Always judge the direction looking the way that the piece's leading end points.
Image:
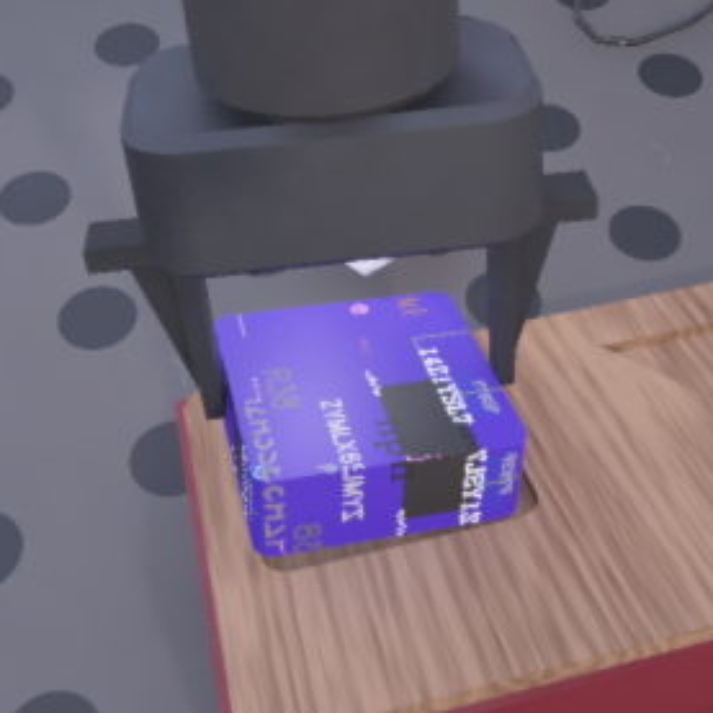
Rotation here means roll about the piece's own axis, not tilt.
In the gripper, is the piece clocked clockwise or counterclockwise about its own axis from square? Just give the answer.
Counterclockwise
